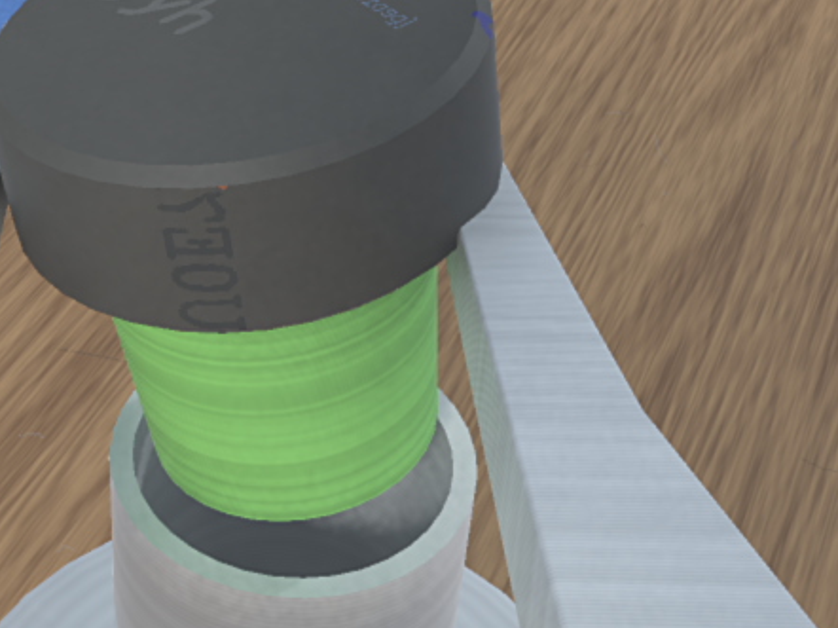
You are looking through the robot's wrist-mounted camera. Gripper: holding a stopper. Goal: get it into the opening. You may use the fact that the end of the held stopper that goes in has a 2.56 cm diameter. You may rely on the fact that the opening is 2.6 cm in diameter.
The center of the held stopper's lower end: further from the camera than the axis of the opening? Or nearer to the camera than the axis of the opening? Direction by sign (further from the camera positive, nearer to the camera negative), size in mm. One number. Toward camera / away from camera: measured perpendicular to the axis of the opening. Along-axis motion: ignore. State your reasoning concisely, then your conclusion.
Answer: Bottom at (293, 414), opening at (292, 452)
Gap along the axis ≈ 3.2 mm
Pushed straight in, it lands at (292, 443)
Its miss has a component of 9.4 px further from the camera
Scale that way ≈ 8.85 px/mm
Offset = 9.4 / 8.85 = 1.1 mm
Answer: 1.1
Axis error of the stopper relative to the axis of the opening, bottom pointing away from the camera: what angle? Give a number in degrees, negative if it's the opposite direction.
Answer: -1
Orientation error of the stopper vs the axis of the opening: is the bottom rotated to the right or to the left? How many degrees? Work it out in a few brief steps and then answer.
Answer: Bottom at (293, 414)
30 mm back along its center line: (243, 104)
If it were straight, that would be at (310, 106)
The difference has a component of 67.4 px to the left
At about 14.11 px/mm, that's 67.4 / 14.11 = 4.8 mm
Its back end leans asin(4.8 / 30) = 9° that way, so its bottom points to the right
Answer: 9° right
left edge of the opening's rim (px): (133, 441)
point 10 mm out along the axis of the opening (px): (297, 361)
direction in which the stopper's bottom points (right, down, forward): [0.16, 0.82, 0.54]
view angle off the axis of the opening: 45°
